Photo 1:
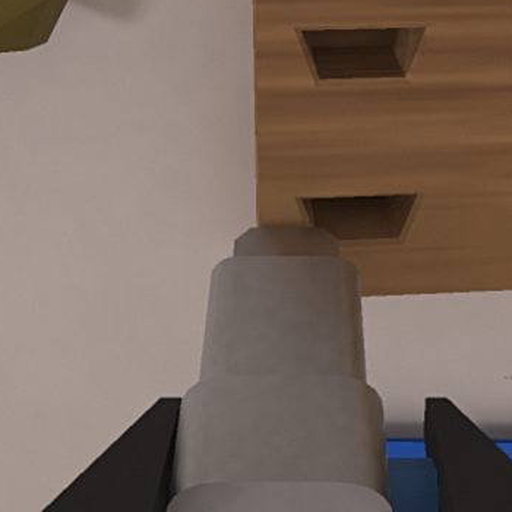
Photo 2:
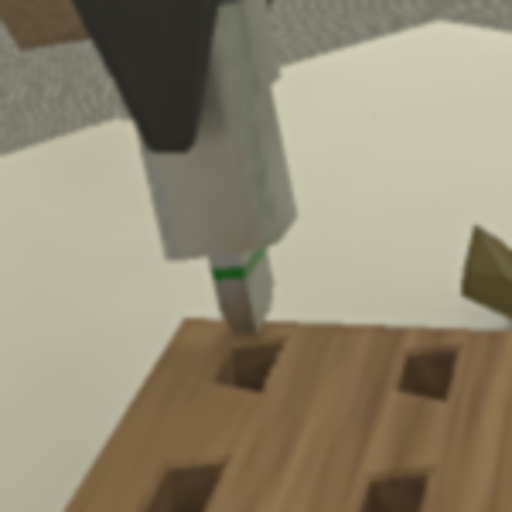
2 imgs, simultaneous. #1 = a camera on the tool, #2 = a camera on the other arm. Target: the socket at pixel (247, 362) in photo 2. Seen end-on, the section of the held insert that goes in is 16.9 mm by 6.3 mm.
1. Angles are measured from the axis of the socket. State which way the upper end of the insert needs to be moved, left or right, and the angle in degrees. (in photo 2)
Right, 8 degrees
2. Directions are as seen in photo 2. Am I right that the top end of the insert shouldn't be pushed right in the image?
No
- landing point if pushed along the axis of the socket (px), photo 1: (286, 233)
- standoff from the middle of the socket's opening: 2 mm
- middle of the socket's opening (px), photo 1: (359, 220)
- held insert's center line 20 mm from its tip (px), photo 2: (227, 211)
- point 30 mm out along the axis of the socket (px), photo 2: (235, 189)
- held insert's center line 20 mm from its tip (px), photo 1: (285, 327)
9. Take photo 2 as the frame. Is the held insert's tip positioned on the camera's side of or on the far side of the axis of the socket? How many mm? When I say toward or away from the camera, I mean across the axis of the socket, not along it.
12 mm to the far side
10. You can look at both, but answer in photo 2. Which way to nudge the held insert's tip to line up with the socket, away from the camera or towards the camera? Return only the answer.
towards
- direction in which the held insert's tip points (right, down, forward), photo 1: [0.00, -0.52, 0.85]
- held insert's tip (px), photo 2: (251, 323)
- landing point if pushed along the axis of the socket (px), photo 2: (251, 331)
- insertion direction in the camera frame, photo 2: [0.05, 0.89, 0.46]
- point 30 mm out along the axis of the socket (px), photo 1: (387, 329)
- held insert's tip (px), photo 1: (287, 238)
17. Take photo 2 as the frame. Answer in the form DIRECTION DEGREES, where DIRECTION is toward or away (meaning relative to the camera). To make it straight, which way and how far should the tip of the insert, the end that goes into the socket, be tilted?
away 7
